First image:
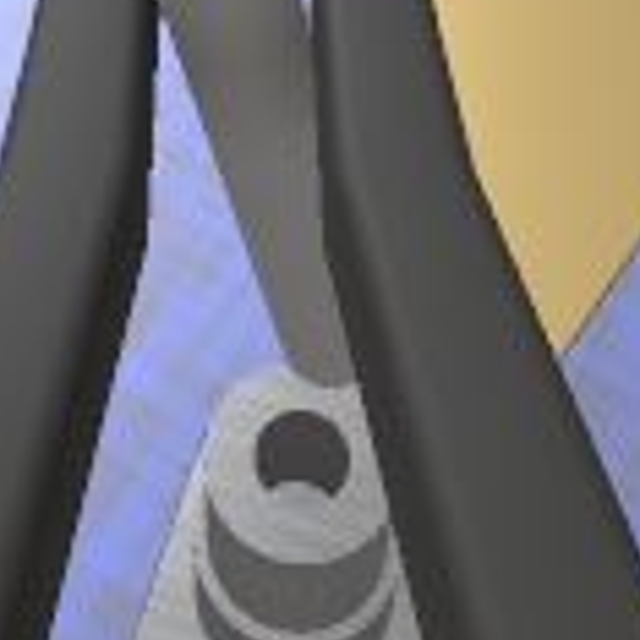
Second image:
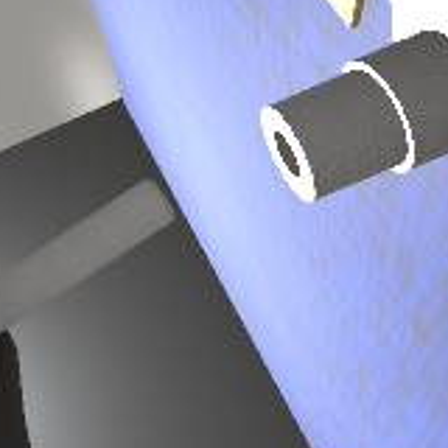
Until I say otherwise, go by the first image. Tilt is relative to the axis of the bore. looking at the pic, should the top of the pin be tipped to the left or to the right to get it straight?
right

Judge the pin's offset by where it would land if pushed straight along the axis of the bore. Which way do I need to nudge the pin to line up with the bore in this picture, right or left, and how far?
Left, 3.1 mm

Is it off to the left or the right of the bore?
right

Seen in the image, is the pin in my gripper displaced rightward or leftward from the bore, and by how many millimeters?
Rightward, 3.1 mm
